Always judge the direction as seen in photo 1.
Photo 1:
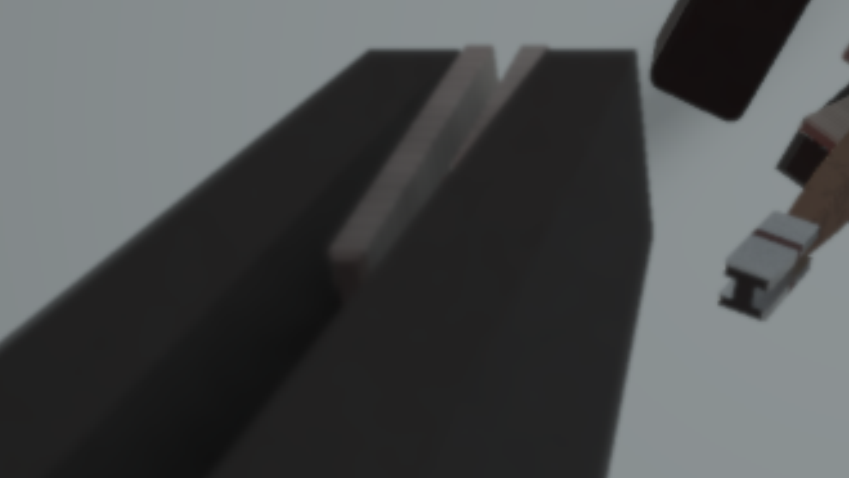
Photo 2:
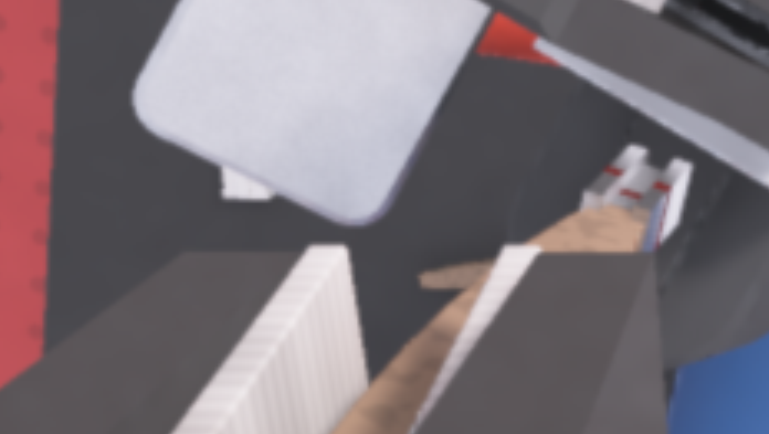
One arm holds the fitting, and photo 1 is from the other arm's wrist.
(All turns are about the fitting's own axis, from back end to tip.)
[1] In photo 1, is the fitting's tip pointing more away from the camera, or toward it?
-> toward

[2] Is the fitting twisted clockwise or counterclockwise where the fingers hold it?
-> counterclockwise

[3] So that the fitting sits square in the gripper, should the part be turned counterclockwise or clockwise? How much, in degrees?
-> 16.2° clockwise
